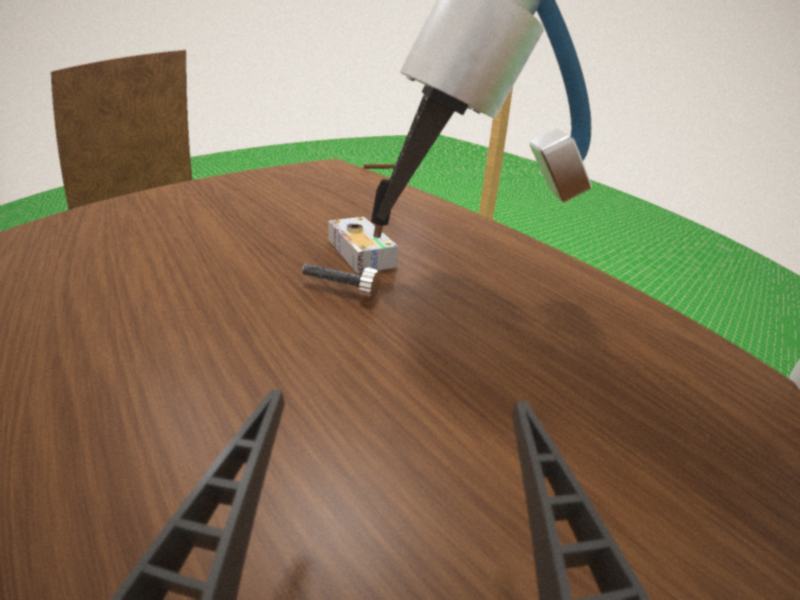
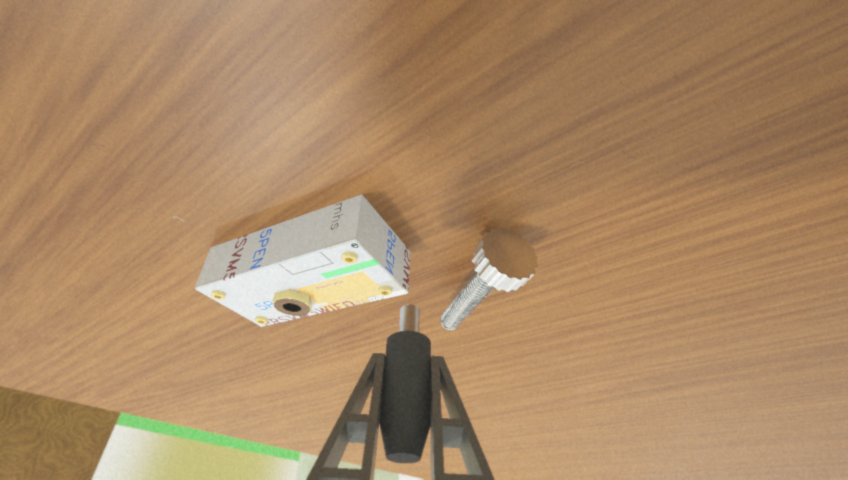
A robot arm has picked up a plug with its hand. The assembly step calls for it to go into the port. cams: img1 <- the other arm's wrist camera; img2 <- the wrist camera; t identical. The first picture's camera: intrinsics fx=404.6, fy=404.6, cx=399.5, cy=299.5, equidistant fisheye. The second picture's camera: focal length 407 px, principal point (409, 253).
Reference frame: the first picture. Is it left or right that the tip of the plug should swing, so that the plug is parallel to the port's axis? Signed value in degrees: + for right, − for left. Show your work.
Tip at (376, 237)
30 mm back along its center line: (384, 195)
If it were straight, that would be at (379, 194)
The difference has a component of 5.4 px right
At about 1.57 px/mm, that's 5.4 / 1.57 = 3.4 mm
Its back end leans asin(3.4 / 30) = 7° that way, so its tip points left
Answer: 7
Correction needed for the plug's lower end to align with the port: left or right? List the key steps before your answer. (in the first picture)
Tip at (376, 237), port at (355, 226)
Gap along the axis ≈ 8.4 mm
Pushed straight in, it lands at (376, 248)
Its miss has a component of 22.1 px right
Scale that way ≈ 1.39 px/mm
Offset = 22.1 / 1.39 = 15.9 mm
Answer: Left
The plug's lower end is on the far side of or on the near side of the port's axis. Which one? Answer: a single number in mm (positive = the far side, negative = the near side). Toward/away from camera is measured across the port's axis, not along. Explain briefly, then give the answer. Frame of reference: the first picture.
The first picture: tip at (376, 237), port at (355, 226)
The second picture: tip at (410, 307), port at (291, 307)
Let g be the gap along the axis, d the offset away from the first picture's camera, and s the offset to the right in the first picture
s ≈ 15.9 mm
In the first picture it looks -7.1 mm out along the axis: 0.93 g + 0.36 d - 0.01 s = -7.1
In the second picture it looks 31.6 mm across the axis (right is positive): -0.92 d - 0.38 s = 31.6
Solving: g = 8.4 mm, d = -40.9 mm
Answer: -40.9
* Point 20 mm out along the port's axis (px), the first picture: (355, 201)
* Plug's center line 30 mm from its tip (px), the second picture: (405, 414)
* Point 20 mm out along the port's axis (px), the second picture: (278, 365)
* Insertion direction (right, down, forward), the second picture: [0.04, -0.81, 0.58]
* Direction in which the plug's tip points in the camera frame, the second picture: [0.04, -0.74, 0.67]
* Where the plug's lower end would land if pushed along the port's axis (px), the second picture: (411, 282)
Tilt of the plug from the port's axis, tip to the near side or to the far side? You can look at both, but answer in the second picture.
Far side
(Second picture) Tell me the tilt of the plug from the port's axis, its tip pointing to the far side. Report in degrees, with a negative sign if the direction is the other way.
6
